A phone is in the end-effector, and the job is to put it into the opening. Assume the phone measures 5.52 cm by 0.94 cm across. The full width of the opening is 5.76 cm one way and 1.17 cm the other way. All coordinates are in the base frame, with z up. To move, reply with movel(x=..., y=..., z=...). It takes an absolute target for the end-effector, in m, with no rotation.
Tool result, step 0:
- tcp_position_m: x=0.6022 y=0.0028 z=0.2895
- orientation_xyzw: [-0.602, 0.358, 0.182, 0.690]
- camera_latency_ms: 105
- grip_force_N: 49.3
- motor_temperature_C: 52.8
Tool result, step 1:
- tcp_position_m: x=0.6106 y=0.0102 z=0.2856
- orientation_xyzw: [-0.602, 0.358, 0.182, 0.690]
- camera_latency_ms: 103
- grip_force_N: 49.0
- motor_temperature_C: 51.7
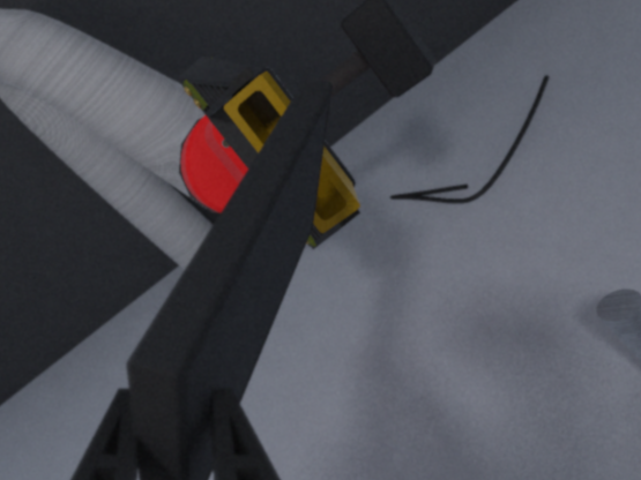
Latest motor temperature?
51.7 C
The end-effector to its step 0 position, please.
movel(x=0.6022, y=0.0028, z=0.2895)
